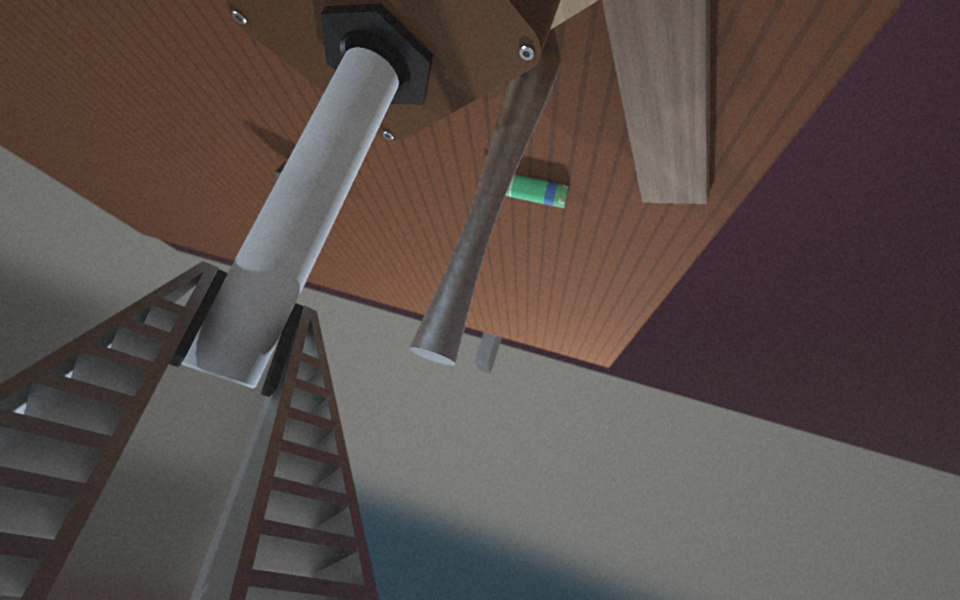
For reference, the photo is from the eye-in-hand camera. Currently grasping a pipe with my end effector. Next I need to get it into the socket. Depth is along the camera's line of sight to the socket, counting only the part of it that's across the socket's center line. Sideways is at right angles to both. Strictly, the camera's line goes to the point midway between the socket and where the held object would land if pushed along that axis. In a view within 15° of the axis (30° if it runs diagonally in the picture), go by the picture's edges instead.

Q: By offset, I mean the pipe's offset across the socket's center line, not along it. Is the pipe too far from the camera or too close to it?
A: Too close to the camera, by 1 mm.

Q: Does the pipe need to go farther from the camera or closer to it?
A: Farther from the camera, by 1 mm.
